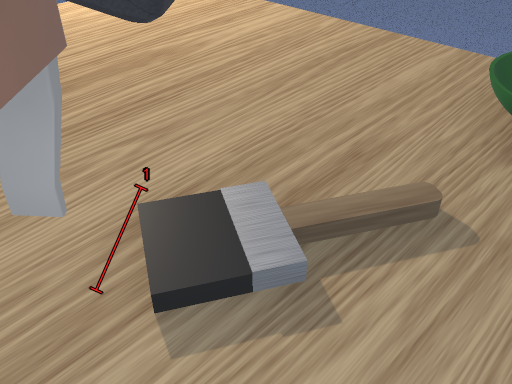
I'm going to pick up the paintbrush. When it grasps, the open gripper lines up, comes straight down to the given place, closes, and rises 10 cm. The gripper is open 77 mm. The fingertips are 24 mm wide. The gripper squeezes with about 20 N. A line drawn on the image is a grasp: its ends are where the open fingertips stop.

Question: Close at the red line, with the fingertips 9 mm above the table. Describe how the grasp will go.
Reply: It slips out as the fingers close.
